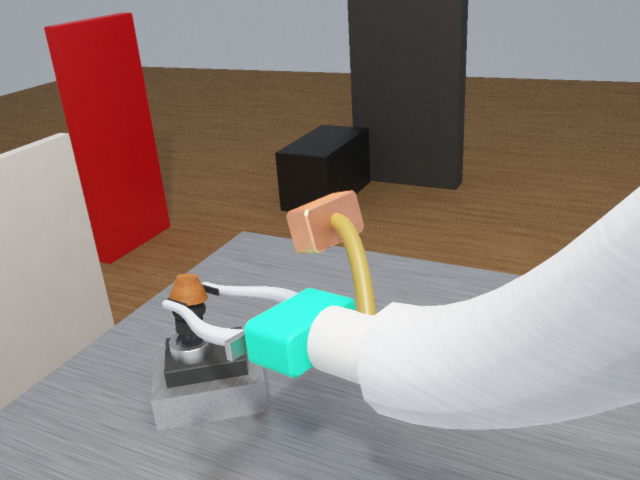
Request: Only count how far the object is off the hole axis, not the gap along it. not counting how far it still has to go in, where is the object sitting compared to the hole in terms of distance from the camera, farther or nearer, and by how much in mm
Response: farther, 3.5 mm
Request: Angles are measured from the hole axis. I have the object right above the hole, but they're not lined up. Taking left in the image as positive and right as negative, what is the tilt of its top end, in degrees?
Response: -6.7°
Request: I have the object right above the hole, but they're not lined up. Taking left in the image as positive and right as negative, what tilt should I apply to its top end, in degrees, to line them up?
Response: 6.7°
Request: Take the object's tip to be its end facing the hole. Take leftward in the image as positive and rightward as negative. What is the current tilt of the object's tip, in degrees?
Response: 6.7°
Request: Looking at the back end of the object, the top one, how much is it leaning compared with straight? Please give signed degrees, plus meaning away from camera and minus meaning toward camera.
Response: +7.3°
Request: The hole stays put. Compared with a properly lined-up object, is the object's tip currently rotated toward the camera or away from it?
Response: The tip is rotated 7.3° toward the camera.
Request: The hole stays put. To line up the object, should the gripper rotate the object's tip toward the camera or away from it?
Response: Rotate the tip 7.3° away from the camera.
